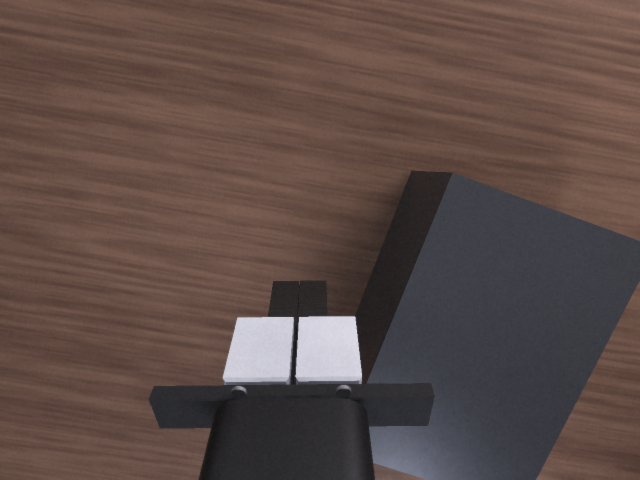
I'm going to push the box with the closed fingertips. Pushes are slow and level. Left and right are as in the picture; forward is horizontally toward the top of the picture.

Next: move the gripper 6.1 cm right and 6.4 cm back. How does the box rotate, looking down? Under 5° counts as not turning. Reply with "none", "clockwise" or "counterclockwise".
counterclockwise

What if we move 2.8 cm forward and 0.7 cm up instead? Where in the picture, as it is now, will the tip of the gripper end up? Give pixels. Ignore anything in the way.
(298, 232)

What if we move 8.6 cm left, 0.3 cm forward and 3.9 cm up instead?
(70, 311)

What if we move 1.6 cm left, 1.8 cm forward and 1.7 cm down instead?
(269, 245)

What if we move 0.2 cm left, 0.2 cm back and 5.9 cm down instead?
(301, 262)
